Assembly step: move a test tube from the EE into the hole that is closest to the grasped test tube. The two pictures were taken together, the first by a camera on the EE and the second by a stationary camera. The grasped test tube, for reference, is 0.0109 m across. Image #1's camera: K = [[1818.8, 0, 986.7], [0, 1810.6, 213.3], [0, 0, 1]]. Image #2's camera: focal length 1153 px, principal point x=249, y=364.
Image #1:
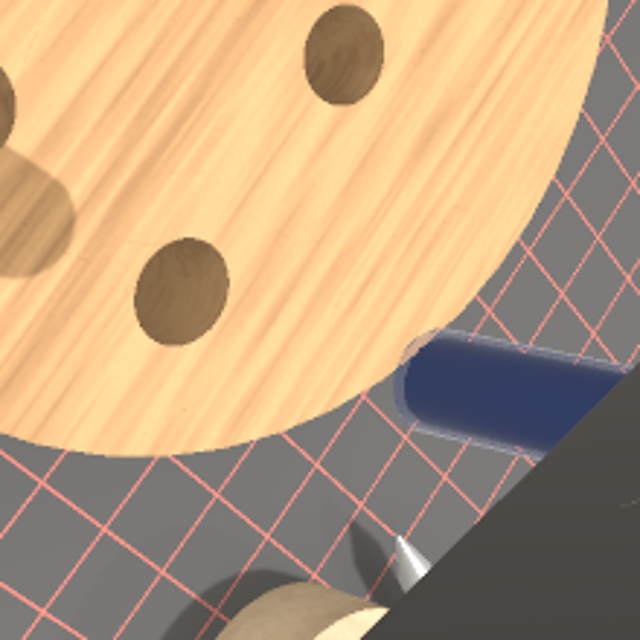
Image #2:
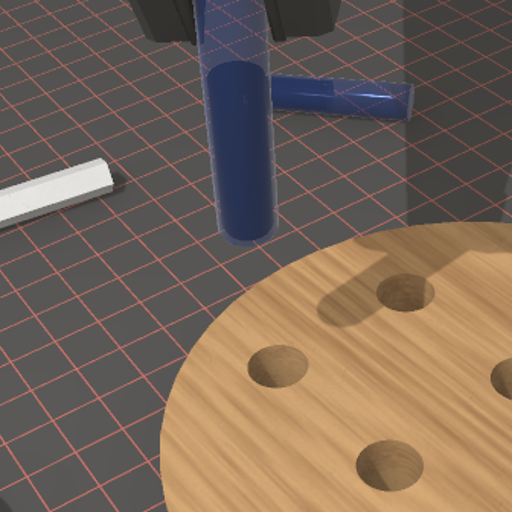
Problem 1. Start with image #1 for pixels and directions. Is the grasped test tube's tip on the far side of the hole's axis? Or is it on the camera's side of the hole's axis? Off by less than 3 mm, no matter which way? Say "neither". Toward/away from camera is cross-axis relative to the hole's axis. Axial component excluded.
neither
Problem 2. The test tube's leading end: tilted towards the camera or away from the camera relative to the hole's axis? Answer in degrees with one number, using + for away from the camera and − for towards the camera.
-2
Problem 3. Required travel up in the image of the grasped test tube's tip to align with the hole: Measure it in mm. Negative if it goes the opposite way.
2.1
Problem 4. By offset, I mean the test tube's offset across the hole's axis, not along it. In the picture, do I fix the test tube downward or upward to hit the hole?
Fix it upward in the picture.
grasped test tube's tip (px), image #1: x=427, y=378
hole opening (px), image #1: x=182, y=292
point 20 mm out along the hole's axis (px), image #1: x=309, y=326
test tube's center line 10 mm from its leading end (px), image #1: x=502, y=395
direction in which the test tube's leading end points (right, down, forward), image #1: [-0.90, -0.13, 0.42]
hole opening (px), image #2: x=277, y=366
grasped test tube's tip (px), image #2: x=248, y=228
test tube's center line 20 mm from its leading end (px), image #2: x=240, y=137
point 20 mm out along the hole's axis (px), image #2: x=271, y=291
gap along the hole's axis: 35.8 mm
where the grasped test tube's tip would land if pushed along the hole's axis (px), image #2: x=262, y=369
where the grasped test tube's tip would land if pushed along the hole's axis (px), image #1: x=193, y=314
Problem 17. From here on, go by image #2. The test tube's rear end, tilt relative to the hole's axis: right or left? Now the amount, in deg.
1° right
